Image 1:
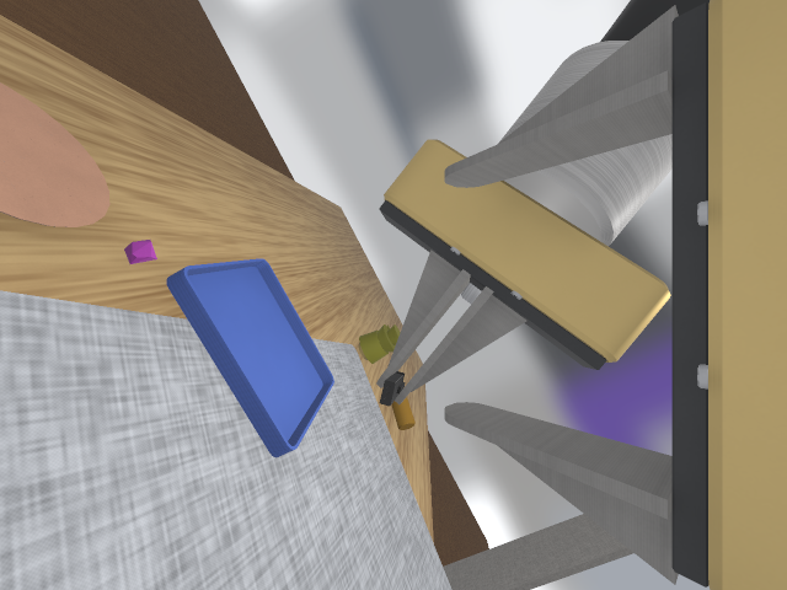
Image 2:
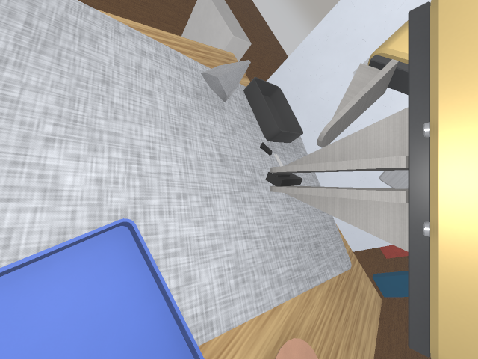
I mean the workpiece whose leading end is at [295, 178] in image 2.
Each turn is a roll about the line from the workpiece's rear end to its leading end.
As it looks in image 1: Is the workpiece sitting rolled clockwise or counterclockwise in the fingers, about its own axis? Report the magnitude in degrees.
counterclockwise, 25.6°
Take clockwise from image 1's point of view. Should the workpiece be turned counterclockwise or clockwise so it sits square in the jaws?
clockwise
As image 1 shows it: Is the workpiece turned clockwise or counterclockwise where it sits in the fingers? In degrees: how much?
counterclockwise, 25.6°
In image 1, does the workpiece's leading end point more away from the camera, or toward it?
toward
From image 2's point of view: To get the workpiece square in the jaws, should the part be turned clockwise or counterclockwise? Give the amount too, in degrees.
counterclockwise, 25.6°
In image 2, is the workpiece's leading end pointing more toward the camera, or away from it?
away
